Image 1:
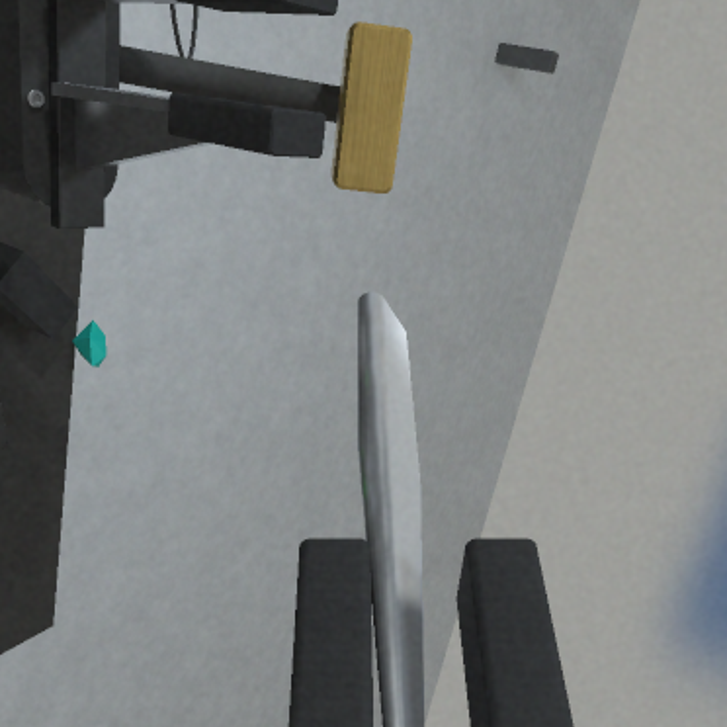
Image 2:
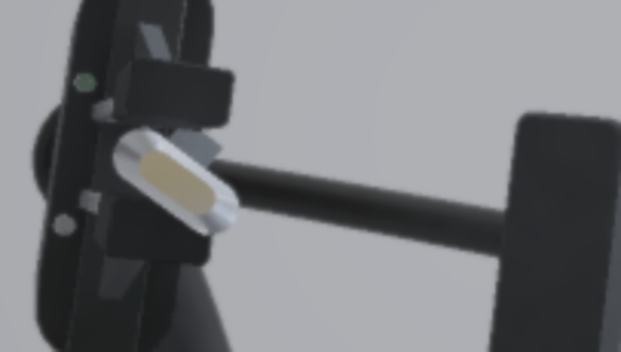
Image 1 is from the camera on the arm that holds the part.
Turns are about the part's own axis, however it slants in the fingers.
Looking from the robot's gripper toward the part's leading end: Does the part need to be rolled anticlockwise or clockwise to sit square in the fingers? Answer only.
Clockwise
